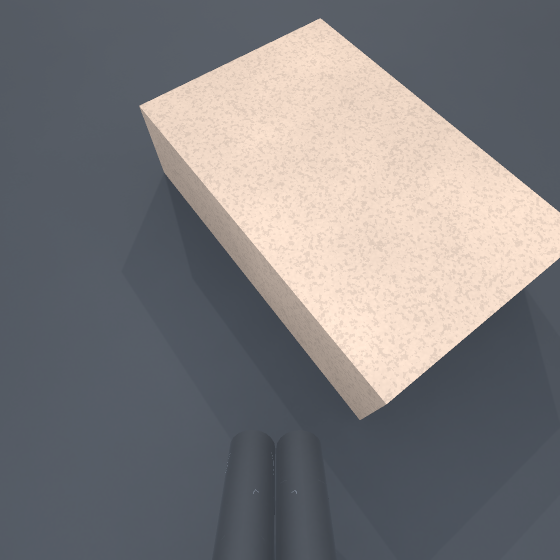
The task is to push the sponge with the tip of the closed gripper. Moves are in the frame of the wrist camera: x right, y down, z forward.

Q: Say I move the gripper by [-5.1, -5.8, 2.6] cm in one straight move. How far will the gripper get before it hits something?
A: All the way
